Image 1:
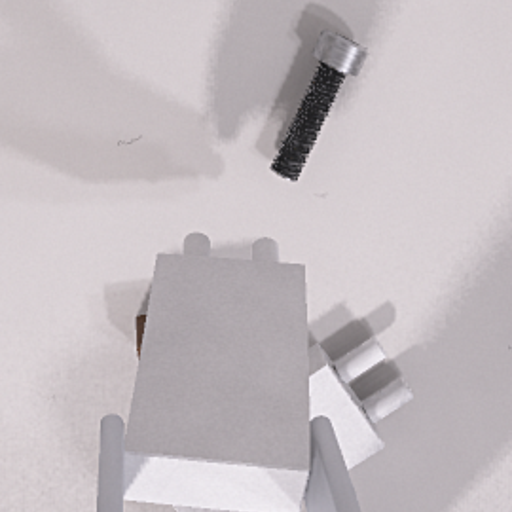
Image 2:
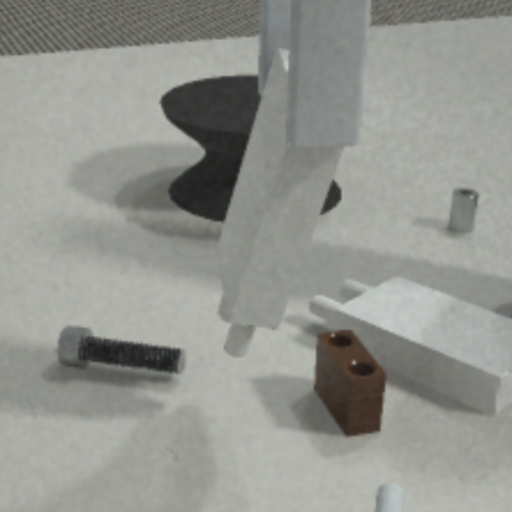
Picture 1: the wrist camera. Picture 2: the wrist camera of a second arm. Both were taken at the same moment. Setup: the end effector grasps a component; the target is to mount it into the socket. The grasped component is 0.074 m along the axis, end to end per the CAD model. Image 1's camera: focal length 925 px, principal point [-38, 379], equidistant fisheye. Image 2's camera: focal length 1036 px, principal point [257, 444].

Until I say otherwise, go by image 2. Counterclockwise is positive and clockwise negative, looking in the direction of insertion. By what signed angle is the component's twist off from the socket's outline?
-8°

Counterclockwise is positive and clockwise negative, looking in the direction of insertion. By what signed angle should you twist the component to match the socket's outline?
+8°

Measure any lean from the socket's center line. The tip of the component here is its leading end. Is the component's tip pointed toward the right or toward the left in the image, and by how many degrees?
Toward the left, 15°

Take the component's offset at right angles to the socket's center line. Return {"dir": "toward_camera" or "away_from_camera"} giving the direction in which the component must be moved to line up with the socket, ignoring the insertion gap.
{"dir": "toward_camera"}

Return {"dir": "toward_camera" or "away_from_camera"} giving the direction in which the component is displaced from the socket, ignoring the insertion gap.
{"dir": "away_from_camera"}

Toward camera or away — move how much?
1 mm toward the camera.

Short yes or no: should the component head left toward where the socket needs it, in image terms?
No

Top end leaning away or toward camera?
toward
